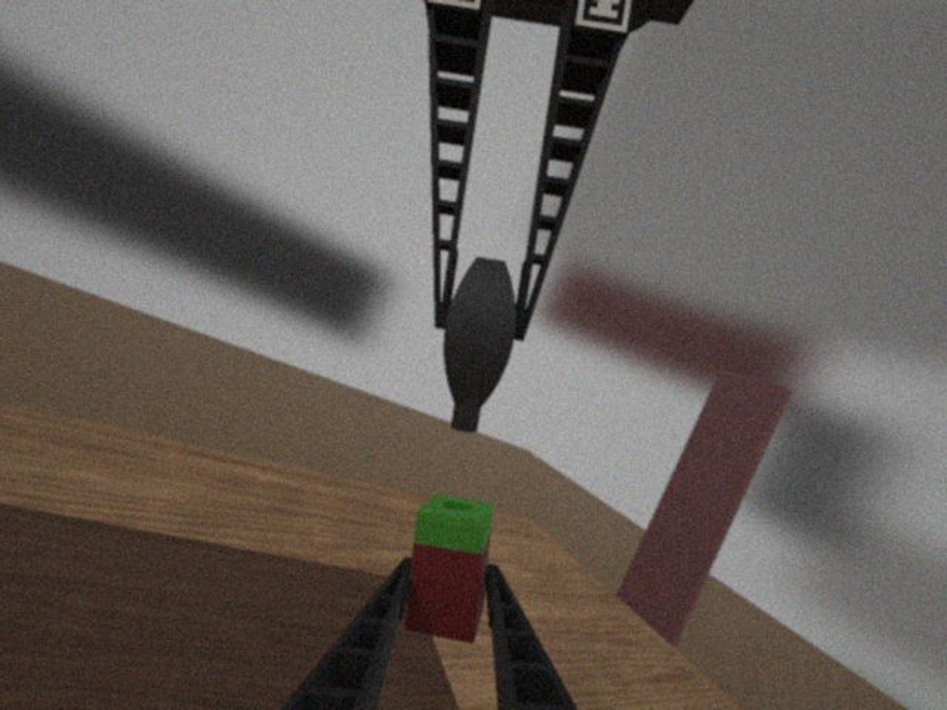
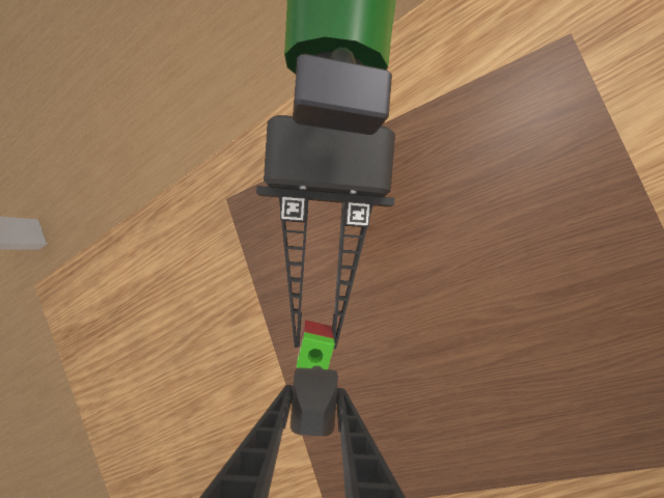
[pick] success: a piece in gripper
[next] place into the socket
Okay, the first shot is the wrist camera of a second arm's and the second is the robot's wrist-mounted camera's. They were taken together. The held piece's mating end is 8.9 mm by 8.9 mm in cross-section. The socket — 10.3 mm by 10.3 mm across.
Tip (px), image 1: (463, 428)
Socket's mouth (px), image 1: (457, 505)
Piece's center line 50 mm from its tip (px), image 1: (487, 278)
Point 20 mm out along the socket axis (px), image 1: (463, 444)
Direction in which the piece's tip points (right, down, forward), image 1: [-0.16, 0.98, 0.08]
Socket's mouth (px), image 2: (315, 356)
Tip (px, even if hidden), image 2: (316, 373)
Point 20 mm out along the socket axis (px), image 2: (315, 371)
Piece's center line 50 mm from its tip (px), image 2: (312, 416)
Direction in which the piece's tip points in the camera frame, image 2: [-0.02, 0.07, 1.00]
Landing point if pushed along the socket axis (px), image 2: (316, 353)
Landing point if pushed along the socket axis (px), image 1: (456, 506)
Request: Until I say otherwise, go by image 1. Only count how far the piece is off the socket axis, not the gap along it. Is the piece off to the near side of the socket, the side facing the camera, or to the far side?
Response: near
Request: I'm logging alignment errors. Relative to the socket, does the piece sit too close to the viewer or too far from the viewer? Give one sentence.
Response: It sits too close to the viewer.
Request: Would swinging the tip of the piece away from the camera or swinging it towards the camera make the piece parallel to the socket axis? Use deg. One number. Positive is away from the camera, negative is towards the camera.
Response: -10
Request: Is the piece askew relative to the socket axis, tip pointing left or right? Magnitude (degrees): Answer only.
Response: Left, 3°
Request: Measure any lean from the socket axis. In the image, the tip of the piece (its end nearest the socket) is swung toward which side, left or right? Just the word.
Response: left
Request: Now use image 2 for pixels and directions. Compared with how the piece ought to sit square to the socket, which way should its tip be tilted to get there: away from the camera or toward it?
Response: Toward it
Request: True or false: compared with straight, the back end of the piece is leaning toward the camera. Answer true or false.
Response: true
